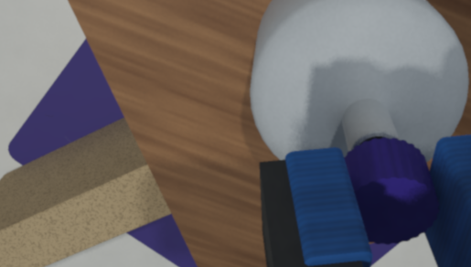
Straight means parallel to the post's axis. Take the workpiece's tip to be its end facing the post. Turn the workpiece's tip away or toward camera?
away
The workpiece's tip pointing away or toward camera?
toward
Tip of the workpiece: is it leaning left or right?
Right.
